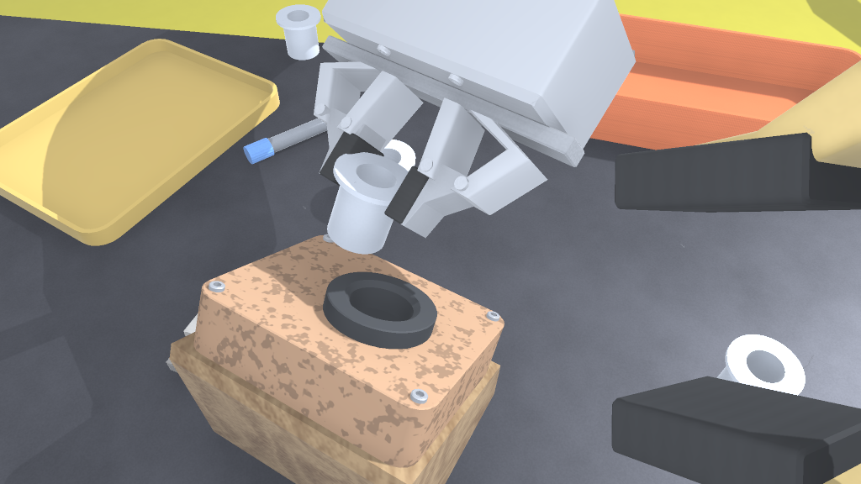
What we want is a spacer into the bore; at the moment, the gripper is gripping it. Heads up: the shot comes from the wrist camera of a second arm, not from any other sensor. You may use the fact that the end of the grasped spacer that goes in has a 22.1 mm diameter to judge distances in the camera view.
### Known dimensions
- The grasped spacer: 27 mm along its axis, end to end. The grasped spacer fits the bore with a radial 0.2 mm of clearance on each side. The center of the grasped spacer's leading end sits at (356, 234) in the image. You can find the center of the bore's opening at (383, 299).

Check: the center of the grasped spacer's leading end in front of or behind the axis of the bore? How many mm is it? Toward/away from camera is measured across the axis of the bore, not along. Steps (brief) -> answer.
Leading end at (356, 234), bore at (383, 299)
Gap along the axis ≈ 8.9 mm
Pushed straight in, it lands at (351, 255)
Its miss has a component of 34.7 px away from the viewer
Scale that way ≈ 1.26 px/mm
Offset = 34.7 / 1.26 = 27.5 mm
Answer: behind, 27.5 mm
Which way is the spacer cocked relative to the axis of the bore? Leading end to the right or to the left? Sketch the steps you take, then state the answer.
Leading end at (356, 234)
20 mm back along its center line: (371, 191)
If it were straight, that would be at (368, 185)
The difference has a component of 4.5 px to the right
At about 2.8 px/mm, that's 4.5 / 2.8 = 1.6 mm
Its tail end leans asin(1.6 / 20) = 5° that way, so its leading end points to the left
Answer: left
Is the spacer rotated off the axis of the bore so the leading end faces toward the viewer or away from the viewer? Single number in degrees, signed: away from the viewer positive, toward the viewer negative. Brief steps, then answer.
If it were straight, the spacer would be seen about 67° from end-on
It's seen about 54° from end-on
Its tail end leans 67 - 54 = 13° toward the viewer, so its leading end points away from the viewer
Answer: 13
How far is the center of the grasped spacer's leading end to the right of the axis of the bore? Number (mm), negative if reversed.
-15.1
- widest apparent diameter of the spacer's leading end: 59 px
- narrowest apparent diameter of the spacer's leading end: 34 px
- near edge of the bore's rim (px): (380, 316)
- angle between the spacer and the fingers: 33°
